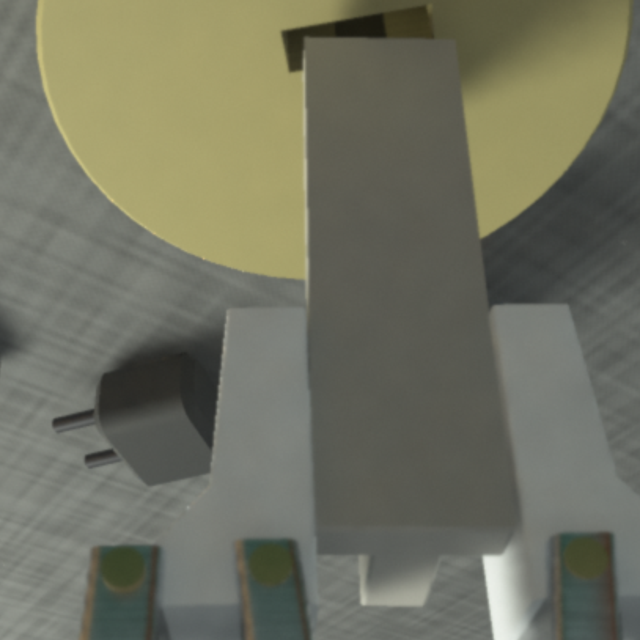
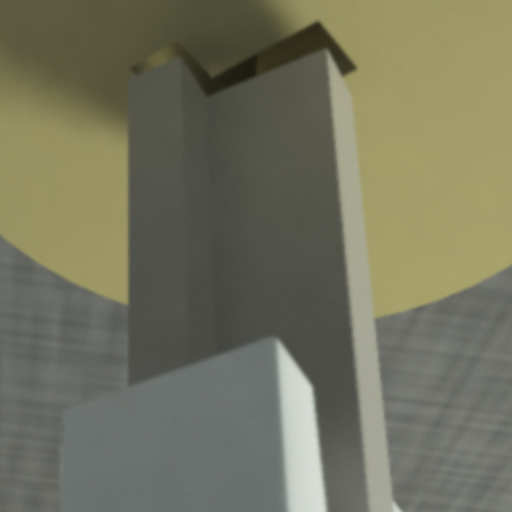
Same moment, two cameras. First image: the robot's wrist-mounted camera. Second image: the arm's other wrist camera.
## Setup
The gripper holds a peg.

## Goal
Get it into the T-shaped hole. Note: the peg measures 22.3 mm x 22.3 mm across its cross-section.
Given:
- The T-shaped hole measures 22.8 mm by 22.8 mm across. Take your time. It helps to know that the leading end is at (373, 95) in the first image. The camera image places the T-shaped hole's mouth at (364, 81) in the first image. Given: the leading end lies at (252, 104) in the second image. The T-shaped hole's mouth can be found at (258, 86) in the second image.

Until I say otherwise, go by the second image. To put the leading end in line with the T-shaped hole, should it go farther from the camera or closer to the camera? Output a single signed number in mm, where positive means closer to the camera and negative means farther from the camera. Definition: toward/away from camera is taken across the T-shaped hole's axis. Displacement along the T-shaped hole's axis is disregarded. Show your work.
The second image: leading end at (252, 104), T-shaped hole at (258, 86)
The first image: leading end at (373, 95), T-shaped hole at (364, 81)
Let g be the gap along the axis, d the offset away from the second image's camera, and s the offset to the right in the second image
s ≈ -0.7 mm
In the second image it looks 2.1 mm out along the axis: 0.7 g + 0.71 d = 2.1
In the first image it looks 2.3 mm out along the axis: 0.59 g - 0.48 d + 0.65 s = 2.3
Solving: g = 3.9 mm, d = -0.9 mm
=> -0.9

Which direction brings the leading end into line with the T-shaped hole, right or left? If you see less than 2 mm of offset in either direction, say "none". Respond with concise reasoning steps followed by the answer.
Leading end at (252, 104), T-shaped hole at (258, 86)
Gap along the axis ≈ 3.9 mm
Pushed straight in, it lands at (253, 80)
Its miss has a component of 5.3 px left
Scale that way ≈ 8.16 px/mm
Offset = 5.3 / 8.16 = 0.6 mm
=> none

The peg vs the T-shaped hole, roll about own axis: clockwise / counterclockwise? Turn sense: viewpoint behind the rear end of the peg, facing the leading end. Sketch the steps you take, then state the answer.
Across its leading end, its midline runs from (173, 135) to (335, 71)
Matched to the T-shaped hole, that would run from (182, 145) to (327, 60)
So it's rolled about 11° clockwise
=> clockwise

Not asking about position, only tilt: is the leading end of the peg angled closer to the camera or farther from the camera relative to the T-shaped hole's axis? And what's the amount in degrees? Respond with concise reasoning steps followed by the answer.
Leading end at (252, 104)
30 mm back along its center line: (263, 305)
If it were straight, that would be at (239, 307)
The difference has a component of 2.5 px closer to the camera
At about 5.46 px/mm, that's 2.5 / 5.46 = 0.5 mm
Its rear end leans asin(0.5 / 30) = 1° that way, so its leading end points farther from the camera
=> farther, 1°

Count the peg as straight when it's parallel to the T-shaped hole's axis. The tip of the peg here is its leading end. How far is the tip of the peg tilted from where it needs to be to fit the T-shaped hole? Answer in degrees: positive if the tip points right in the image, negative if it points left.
-5°

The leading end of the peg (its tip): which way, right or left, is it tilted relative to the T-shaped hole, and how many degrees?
Left, 5°
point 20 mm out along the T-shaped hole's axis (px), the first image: (374, 164)
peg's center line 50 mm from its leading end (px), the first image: (389, 357)
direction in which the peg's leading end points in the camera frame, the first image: [-0.01, -0.86, 0.51]
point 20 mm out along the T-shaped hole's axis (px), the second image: (250, 215)
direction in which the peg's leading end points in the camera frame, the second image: [0.00, -0.90, 0.43]
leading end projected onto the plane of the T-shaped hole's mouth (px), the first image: (371, 80)
